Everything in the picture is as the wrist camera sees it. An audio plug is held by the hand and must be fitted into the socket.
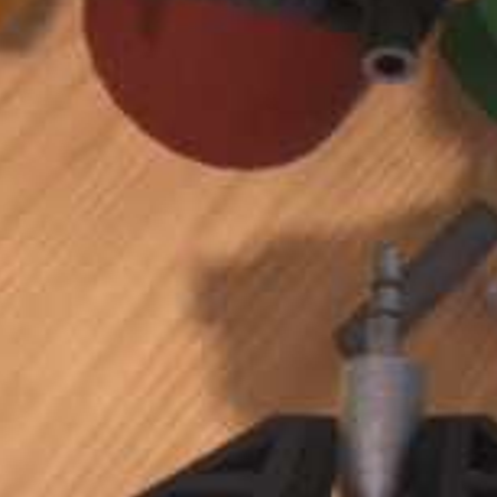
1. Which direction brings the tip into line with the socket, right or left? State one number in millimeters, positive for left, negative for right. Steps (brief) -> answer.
Tip at (387, 249), socket at (390, 65)
Gap along the axis ≈ 24.7 mm
Pushed straight in, it lands at (389, 60)
Its miss has a component of 0.5 px left
Scale that way ≈ 8.5 px/mm
Offset = 0.5 / 8.5 = 0.1 mm
Final answer: -0.1

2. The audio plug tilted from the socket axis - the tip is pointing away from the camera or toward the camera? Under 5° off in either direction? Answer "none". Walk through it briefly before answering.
If it were straight, the audio plug would be seen about 62° from end-on
It's seen about 65° from end-on
Its rear end leans 65 - 62 = 3° away from the camera, so its tip points toward the camera
Final answer: none

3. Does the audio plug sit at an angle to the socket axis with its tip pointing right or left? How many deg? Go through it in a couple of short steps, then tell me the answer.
Tip at (387, 249)
20 mm back along its center line: (382, 423)
If it were straight, that would be at (385, 420)
The difference has a component of 3.3 px left
At about 9.51 px/mm, that's 3.3 / 9.51 = 0.3 mm
Its rear end leans asin(0.3 / 20) = 1° that way, so its tip points right
Final answer: Right, 1°
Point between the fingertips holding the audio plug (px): (382, 436)
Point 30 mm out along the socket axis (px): (387, 297)
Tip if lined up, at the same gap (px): (388, 253)
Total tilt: 3°
